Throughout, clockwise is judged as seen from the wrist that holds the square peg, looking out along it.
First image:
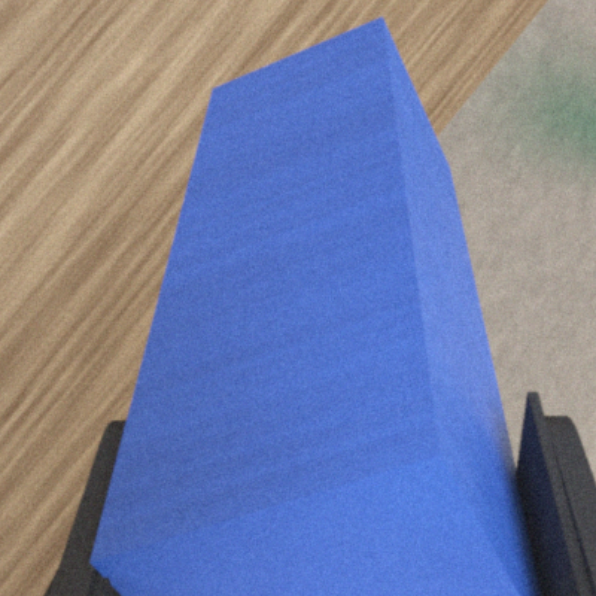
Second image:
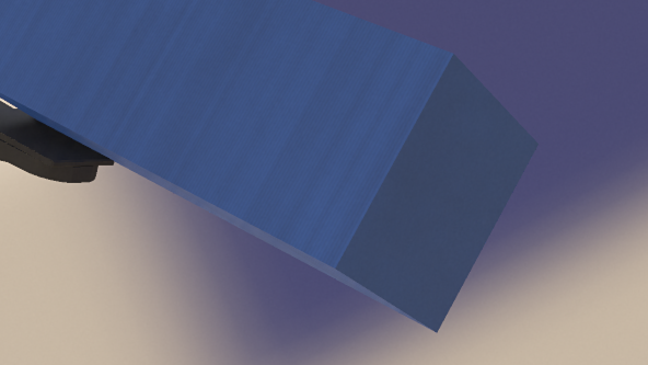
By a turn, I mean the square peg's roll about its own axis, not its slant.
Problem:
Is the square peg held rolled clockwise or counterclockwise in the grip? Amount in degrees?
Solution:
24° counterclockwise

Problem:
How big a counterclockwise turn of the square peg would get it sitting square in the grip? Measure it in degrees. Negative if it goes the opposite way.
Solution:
-24
